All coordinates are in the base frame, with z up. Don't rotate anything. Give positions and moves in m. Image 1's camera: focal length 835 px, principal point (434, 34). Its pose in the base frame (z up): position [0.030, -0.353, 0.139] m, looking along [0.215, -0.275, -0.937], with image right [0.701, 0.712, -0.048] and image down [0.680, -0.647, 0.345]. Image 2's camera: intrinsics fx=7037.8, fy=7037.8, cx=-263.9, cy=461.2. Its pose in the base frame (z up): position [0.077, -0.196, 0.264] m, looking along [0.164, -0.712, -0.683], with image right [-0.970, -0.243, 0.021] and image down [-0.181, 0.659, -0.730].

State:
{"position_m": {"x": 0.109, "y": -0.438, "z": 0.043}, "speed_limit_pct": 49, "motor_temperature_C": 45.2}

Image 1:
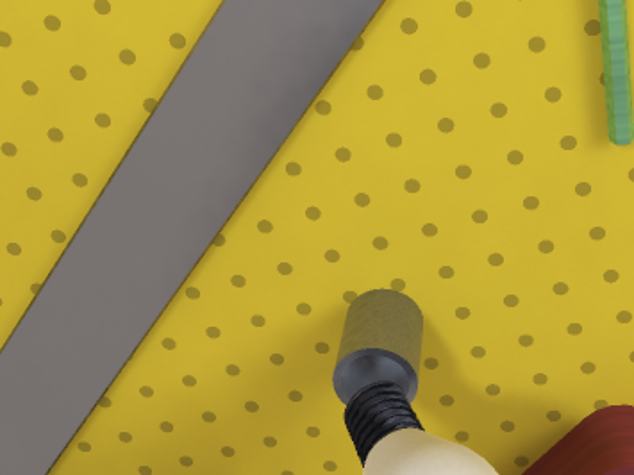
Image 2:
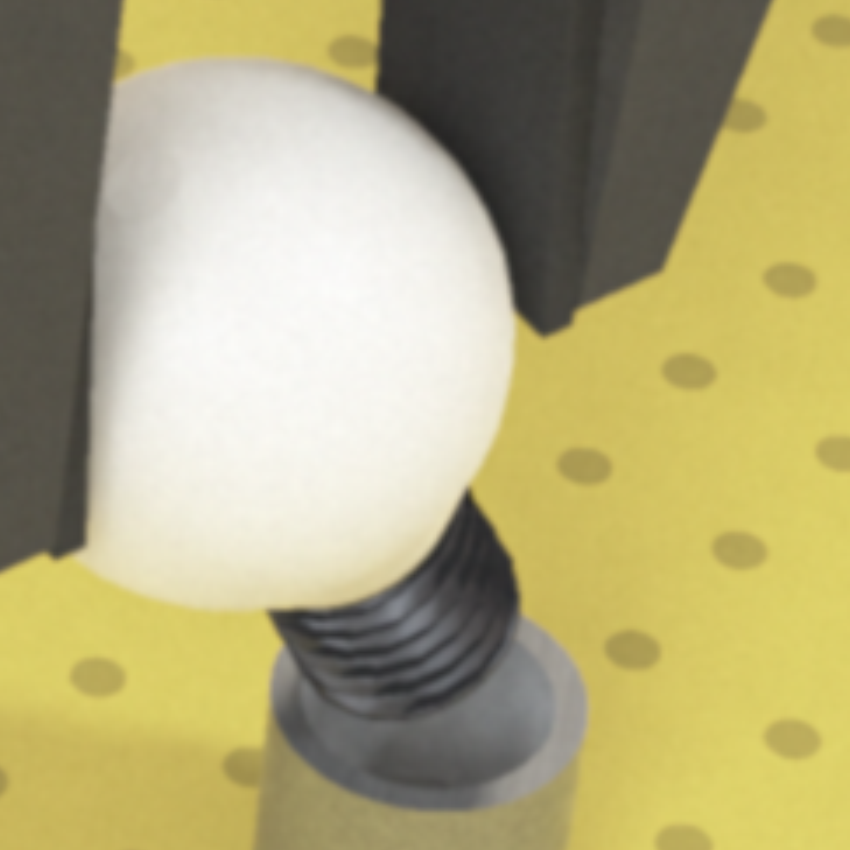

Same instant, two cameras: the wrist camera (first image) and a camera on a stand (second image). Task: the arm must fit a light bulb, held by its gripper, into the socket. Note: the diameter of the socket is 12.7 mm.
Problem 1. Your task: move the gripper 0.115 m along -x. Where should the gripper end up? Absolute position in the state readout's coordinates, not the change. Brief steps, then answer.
Now at {"x": 0.109, "y": -0.438, "z": 0.043}
Move by {"x": -0.115, "y": 0.000, "z": 0.000}
x: 0.109 - 0.115 = -0.006
y: -0.438 + 0.000 = -0.438
z: 0.043 + 0.000 = 0.043
Answer: {"x": -0.006, "y": -0.438, "z": 0.043}
